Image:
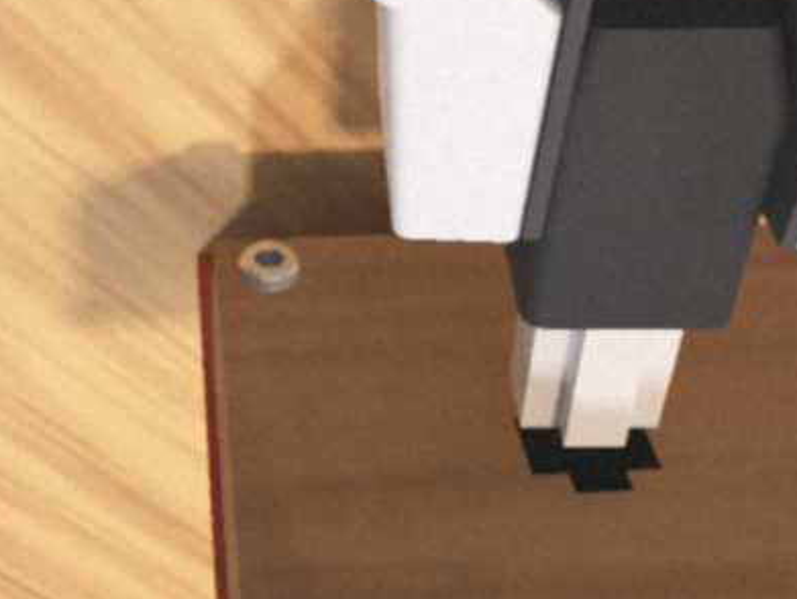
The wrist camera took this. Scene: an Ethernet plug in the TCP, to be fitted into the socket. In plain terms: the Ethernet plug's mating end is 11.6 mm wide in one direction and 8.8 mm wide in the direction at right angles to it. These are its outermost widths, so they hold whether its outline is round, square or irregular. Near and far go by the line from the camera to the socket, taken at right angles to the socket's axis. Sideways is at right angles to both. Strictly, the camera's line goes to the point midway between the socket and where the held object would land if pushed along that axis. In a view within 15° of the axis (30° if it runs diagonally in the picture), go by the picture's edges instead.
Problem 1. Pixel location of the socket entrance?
[586, 442]

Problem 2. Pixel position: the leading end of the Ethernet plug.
[581, 399]

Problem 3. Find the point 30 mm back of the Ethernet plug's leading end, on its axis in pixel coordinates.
[639, 115]

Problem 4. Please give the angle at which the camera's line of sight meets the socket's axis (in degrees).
44°

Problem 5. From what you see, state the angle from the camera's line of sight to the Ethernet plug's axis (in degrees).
44°

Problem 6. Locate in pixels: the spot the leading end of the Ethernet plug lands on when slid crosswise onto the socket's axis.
[597, 401]

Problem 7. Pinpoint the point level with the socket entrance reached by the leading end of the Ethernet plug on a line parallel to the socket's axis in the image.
[570, 440]

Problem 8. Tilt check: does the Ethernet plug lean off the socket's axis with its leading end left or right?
Right

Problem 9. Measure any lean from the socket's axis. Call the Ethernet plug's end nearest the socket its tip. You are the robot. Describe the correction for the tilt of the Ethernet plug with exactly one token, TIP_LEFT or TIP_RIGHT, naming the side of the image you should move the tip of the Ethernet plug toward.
TIP_LEFT

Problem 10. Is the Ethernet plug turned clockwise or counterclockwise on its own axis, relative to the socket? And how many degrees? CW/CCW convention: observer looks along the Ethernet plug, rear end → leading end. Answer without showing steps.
Clockwise, 6°

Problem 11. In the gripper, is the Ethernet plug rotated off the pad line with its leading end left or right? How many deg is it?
Right, 3°
